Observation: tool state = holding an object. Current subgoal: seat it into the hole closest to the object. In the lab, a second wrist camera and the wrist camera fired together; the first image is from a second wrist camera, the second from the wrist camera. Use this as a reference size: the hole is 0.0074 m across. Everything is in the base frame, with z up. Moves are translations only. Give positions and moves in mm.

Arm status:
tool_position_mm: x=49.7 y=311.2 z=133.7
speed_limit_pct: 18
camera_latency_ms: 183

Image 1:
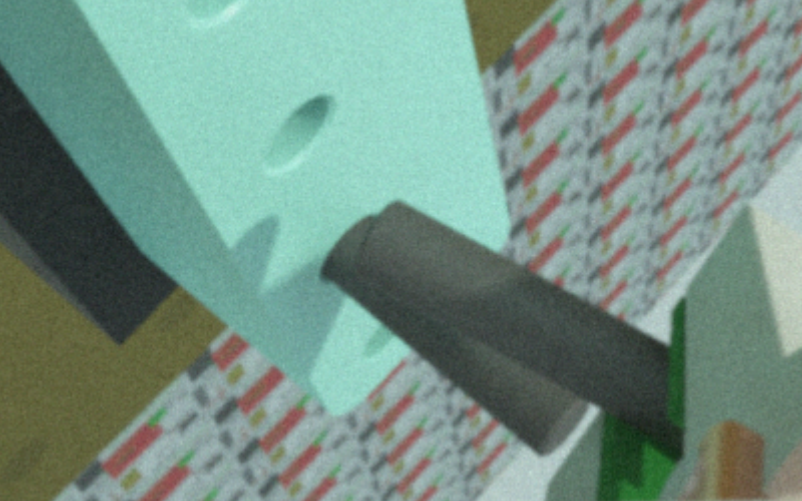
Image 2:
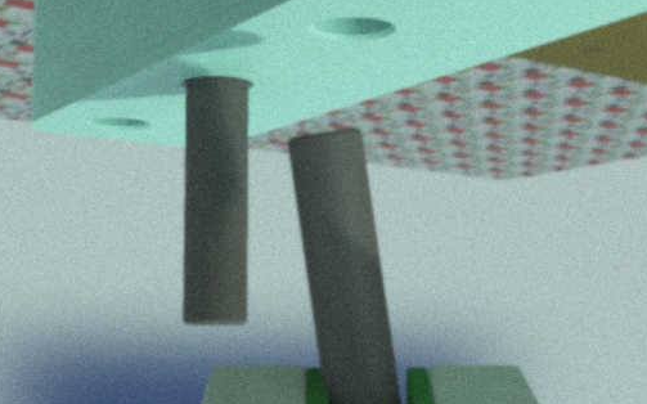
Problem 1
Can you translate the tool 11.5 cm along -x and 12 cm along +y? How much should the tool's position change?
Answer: x=-115.0 y=120.0 z=0.0
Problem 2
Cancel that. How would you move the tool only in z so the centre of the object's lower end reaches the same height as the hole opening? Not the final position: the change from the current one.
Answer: x=0.0 y=0.0 z=-10.0
